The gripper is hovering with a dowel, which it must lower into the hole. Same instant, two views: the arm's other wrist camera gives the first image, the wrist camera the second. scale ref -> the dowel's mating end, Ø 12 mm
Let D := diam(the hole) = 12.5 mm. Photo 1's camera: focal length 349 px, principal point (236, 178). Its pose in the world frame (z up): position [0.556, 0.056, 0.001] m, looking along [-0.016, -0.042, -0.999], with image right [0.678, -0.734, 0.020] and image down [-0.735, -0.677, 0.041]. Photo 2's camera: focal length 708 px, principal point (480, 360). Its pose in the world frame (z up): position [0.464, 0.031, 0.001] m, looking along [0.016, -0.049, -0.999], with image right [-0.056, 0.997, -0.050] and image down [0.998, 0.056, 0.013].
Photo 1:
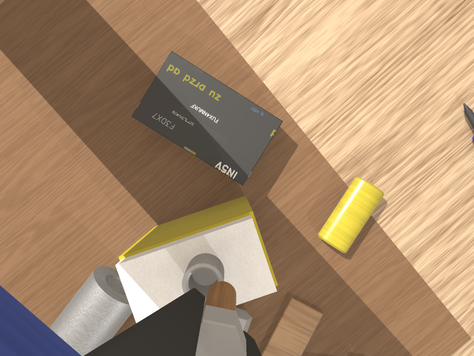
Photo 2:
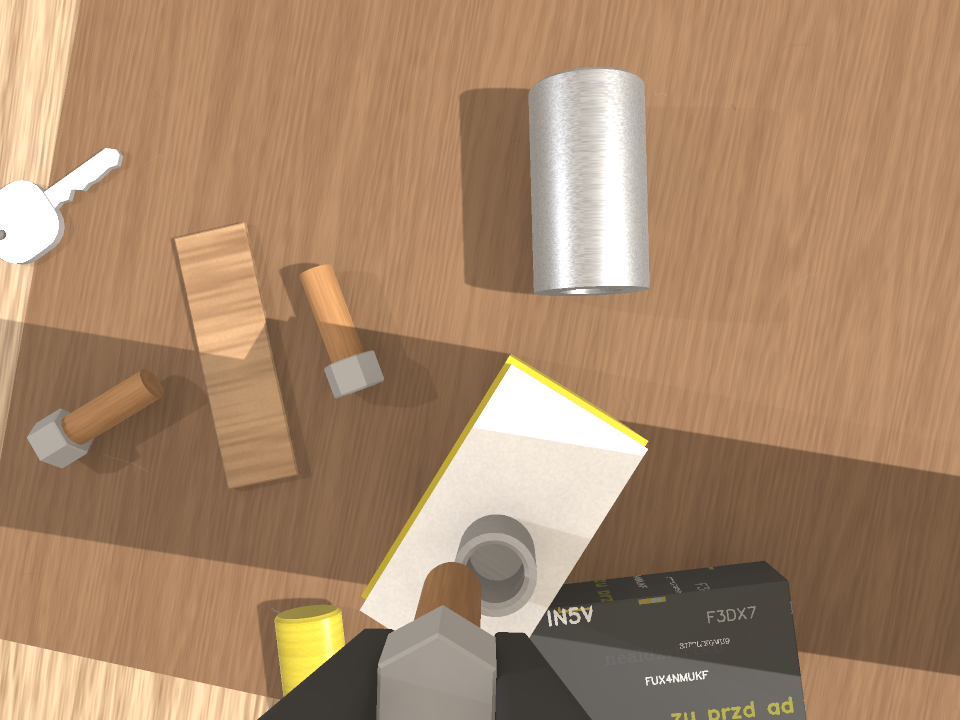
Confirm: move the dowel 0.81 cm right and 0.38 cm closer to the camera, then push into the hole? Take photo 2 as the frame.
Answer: No. Tilt the dowel's back end 2 deg left, pivoting on its tip. Then make that move, and guide it straight in.
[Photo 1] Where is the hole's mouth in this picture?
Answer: (202, 283)
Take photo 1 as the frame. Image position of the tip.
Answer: (221, 295)
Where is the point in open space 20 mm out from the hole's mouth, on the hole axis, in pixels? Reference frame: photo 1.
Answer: (198, 302)
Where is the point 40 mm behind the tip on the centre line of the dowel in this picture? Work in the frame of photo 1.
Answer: (214, 342)
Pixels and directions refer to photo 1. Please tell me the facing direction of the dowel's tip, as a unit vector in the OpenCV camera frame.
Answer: [0.01, -0.01, 1.00]
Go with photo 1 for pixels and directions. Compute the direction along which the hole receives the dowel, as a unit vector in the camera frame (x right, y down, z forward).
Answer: [-0.02, -0.04, 1.00]
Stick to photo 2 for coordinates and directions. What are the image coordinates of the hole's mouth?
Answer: (494, 574)
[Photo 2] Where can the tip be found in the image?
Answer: (452, 591)
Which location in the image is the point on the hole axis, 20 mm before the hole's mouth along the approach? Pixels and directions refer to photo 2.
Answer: (491, 610)
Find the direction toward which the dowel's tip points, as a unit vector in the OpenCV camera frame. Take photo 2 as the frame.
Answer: [0.01, -0.01, 1.00]
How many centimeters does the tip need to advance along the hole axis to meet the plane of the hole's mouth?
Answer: 0.35 cm
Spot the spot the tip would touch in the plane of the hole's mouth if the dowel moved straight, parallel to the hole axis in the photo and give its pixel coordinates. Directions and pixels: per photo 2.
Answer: (453, 585)
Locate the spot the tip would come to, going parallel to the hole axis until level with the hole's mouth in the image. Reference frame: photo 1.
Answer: (222, 292)
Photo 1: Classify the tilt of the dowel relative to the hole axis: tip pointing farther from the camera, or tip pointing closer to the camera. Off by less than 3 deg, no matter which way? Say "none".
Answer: none
